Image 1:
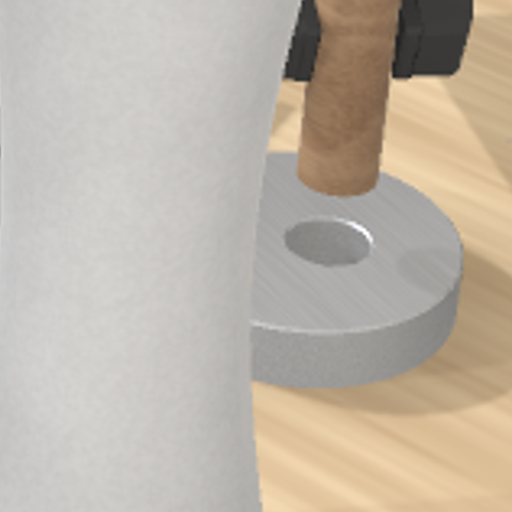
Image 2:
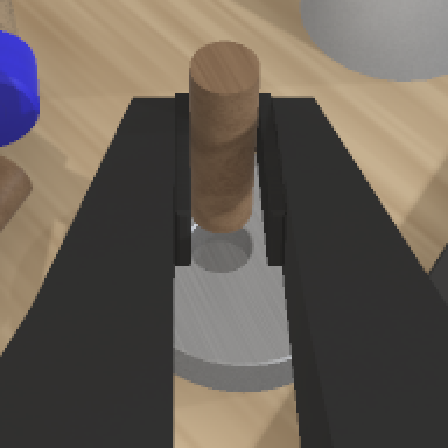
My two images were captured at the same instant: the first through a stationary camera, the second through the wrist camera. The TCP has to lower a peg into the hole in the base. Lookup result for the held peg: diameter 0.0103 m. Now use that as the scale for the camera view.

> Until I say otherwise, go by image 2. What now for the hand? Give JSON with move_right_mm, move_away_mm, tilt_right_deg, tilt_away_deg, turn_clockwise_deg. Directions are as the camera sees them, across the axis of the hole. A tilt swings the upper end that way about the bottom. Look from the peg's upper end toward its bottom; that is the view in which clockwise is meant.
{"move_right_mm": 0.1, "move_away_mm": -0.2, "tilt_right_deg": 0, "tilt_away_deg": 1, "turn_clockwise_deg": 0}
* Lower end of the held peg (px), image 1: (337, 174)
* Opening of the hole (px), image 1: (328, 240)
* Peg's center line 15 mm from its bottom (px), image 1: (349, 70)
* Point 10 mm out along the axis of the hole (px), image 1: (336, 173)
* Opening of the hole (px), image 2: (220, 243)
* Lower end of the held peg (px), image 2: (220, 207)
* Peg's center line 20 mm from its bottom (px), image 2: (223, 128)
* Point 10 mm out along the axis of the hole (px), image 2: (221, 207)
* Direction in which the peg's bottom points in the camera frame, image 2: [0.01, 0.74, 0.67]
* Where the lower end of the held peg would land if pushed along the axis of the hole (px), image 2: (219, 242)
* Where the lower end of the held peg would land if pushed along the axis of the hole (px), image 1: (329, 241)
